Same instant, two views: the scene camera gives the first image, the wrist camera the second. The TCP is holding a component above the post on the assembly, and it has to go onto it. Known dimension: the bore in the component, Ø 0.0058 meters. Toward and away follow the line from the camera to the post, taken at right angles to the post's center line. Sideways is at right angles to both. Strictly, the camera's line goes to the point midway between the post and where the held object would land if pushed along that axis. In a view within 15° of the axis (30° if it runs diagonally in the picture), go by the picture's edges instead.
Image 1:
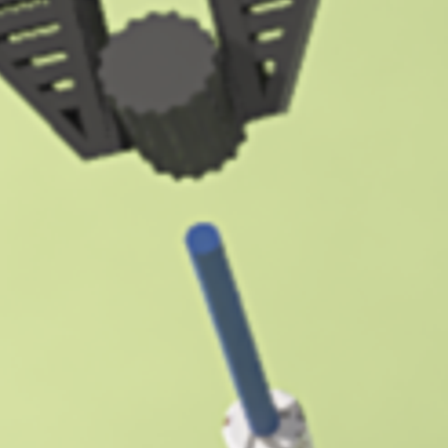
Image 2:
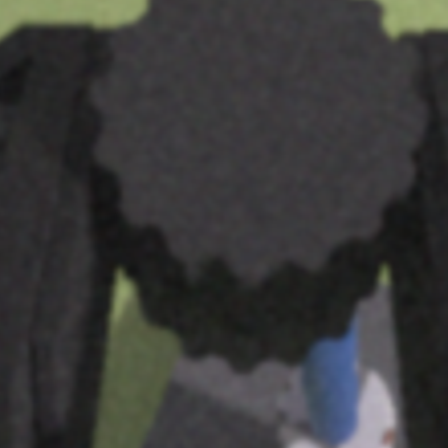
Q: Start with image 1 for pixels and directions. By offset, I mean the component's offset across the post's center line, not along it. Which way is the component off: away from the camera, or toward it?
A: away
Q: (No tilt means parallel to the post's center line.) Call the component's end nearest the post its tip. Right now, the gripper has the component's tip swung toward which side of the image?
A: Right
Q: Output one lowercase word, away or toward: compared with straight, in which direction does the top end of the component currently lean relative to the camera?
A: toward
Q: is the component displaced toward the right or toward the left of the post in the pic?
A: toward the right
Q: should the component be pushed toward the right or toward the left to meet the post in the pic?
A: toward the left
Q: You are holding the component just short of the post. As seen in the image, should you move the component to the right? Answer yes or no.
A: No
